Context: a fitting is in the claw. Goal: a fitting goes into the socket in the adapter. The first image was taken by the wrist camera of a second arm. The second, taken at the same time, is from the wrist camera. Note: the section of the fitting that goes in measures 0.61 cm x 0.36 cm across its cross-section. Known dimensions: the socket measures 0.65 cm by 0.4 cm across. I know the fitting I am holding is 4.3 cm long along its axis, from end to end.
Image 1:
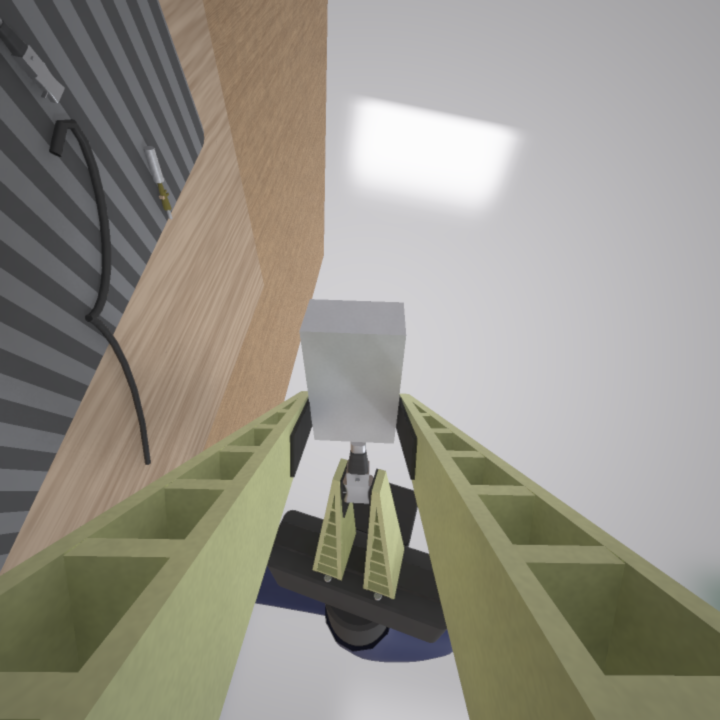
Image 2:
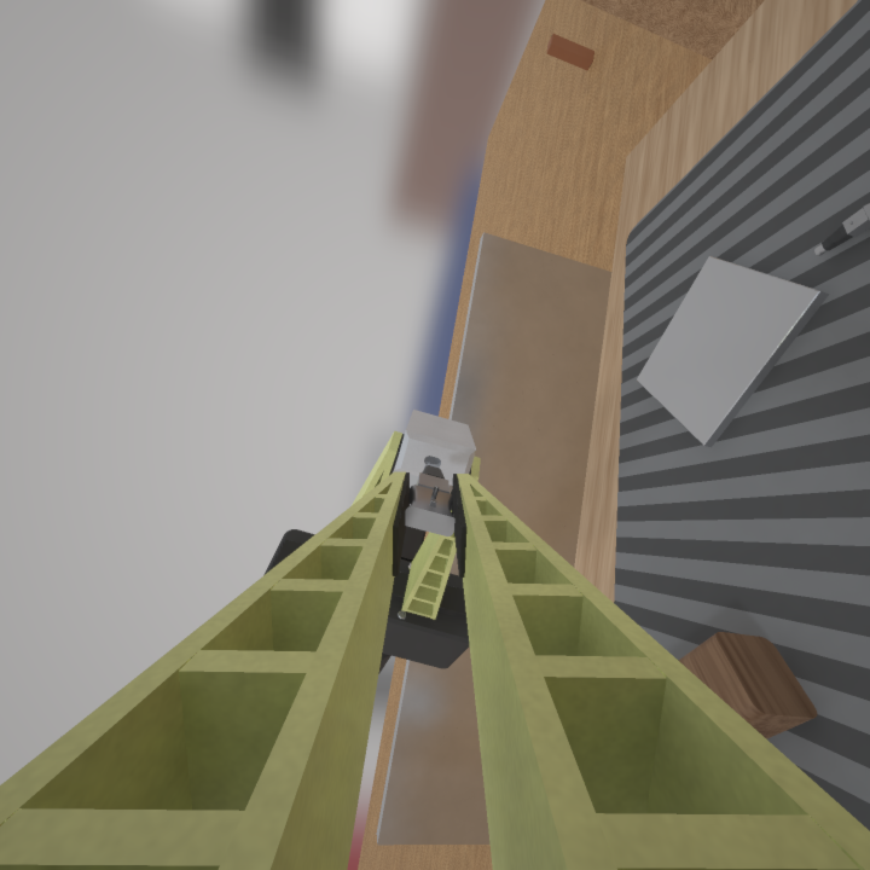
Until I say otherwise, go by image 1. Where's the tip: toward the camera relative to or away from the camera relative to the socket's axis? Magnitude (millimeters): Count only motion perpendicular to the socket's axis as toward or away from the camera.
0 mm

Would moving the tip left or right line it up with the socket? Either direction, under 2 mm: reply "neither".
neither

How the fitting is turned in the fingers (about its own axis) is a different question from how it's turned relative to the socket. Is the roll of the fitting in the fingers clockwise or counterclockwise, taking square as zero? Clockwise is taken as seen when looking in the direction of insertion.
clockwise
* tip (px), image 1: [358, 442]
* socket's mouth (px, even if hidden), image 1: [358, 427]
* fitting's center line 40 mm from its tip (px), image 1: [358, 493]
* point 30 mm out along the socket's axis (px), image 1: [358, 471]
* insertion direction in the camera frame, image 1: [0.01, -0.76, -0.65]
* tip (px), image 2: [432, 469]
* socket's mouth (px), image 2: [432, 461]
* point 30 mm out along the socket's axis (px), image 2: [431, 490]
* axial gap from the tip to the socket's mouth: 9 mm
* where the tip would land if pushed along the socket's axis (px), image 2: [432, 461]
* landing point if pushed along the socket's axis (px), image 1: [358, 427]
